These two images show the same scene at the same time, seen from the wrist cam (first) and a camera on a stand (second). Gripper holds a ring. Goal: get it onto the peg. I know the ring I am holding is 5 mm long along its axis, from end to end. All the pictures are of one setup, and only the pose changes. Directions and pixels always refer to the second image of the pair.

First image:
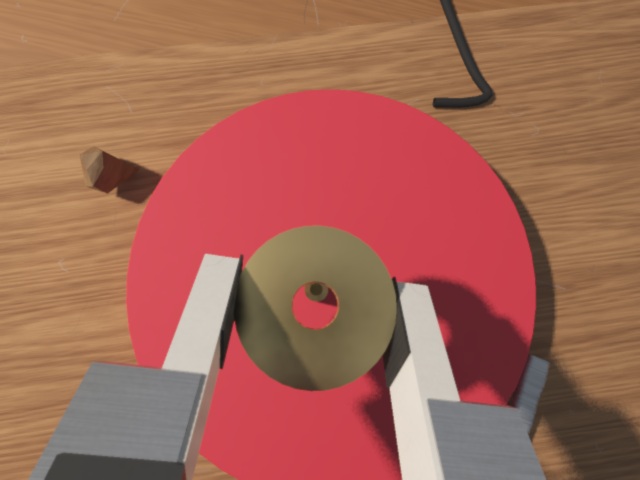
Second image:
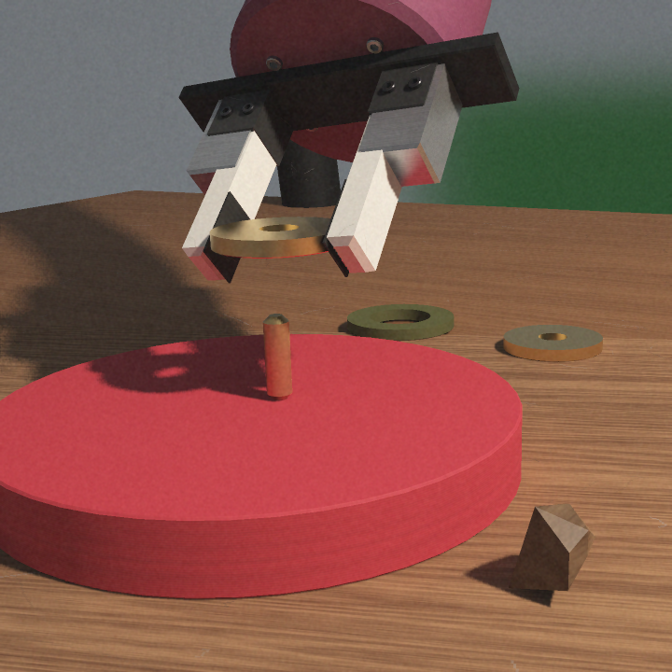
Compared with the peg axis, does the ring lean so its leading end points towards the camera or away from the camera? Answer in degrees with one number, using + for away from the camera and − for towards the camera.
1
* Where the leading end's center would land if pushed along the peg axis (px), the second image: (283,311)

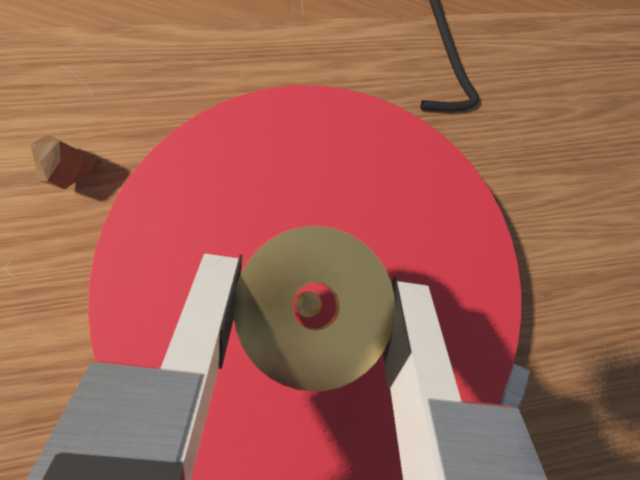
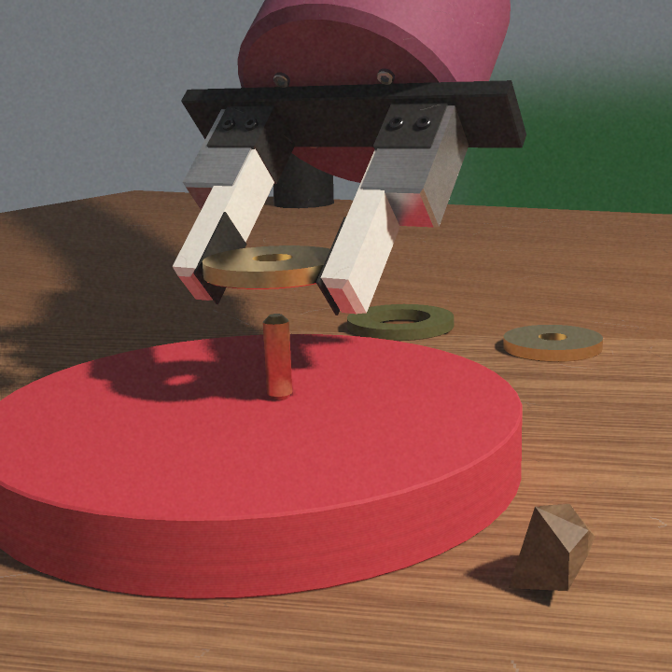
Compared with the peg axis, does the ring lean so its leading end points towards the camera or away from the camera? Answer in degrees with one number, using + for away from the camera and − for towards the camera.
0
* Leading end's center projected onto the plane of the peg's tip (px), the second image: (275,315)
